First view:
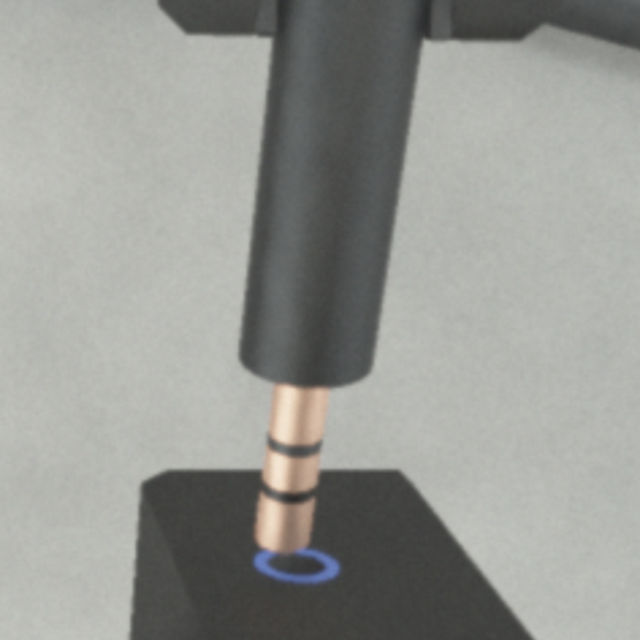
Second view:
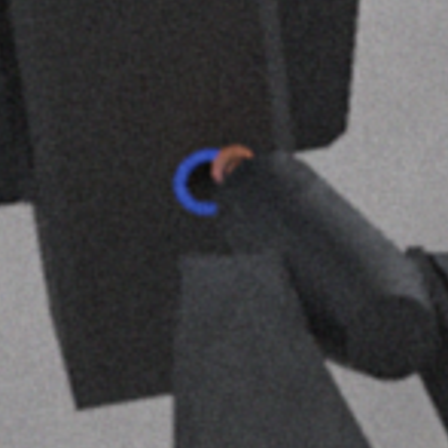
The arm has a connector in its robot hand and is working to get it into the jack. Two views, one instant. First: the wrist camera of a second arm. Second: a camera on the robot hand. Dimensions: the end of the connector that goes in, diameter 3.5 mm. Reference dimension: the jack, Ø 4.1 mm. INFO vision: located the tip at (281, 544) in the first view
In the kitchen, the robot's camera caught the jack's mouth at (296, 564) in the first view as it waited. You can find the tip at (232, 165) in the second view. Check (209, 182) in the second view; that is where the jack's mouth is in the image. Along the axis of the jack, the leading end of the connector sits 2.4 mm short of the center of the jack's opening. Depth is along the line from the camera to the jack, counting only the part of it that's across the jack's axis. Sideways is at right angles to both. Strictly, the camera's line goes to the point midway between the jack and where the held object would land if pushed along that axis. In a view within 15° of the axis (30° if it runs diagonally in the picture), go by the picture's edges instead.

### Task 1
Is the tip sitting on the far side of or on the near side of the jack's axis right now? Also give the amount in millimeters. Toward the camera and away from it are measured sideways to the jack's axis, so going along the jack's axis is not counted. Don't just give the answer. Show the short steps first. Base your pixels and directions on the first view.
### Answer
The first view: tip at (281, 544), jack at (296, 564)
The second view: tip at (232, 165), jack at (209, 182)
Let g be the gap along the axis, d the offset away from the first view's camera, and s the offset to the right in the first view
s ≈ -1.2 mm
In the first view it looks 1.3 mm out along the axis: 0.92 g + 0.39 d = 1.3
In the second view it looks -0.3 mm out along the axis: 0.42 g + 0.77 d - 0.48 s = -0.3
Solving: g = 2.5 mm, d = -2.5 mm
So: Near side, 2.5 mm
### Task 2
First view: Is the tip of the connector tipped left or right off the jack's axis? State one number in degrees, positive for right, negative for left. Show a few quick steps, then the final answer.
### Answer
Tip at (281, 544)
30 mm back along its center line: (337, 114)
If it were straight, that would be at (329, 93)
The difference has a component of 9.9 px right
At about 17.18 px/mm, that's 9.9 / 17.18 = 0.6 mm
Its rear end leans asin(0.6 / 30) = 1° that way, so its tip points left
So: -1
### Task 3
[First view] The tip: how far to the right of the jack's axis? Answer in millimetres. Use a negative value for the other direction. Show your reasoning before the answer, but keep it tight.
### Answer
Tip at (281, 544), jack at (296, 564)
Gap along the axis ≈ 2.4 mm
Pushed straight in, it lands at (277, 577)
Its miss has a component of 17.4 px left
Scale that way ≈ 15.01 px/mm
Offset = 17.4 / 15.01 = 1.2 mm
So: -1.2
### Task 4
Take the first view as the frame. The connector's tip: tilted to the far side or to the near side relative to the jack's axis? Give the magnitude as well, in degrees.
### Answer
Far side, 9 degrees
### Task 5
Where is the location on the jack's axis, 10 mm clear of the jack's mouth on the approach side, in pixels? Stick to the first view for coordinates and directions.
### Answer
(311, 428)
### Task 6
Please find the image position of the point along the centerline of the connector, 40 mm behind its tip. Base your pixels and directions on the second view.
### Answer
(358, 301)
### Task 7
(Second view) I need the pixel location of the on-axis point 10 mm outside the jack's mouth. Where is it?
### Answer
(232, 230)
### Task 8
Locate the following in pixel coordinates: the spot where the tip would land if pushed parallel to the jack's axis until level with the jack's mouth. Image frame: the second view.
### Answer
(227, 154)
